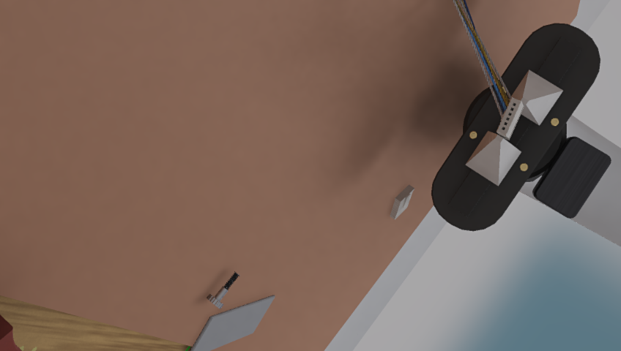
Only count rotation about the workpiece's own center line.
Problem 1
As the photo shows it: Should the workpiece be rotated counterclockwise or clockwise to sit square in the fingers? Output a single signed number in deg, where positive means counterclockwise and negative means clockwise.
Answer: -9.8
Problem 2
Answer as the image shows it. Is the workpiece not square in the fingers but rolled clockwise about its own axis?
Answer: No
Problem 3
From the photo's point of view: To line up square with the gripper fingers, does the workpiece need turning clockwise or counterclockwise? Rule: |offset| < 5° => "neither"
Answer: Clockwise
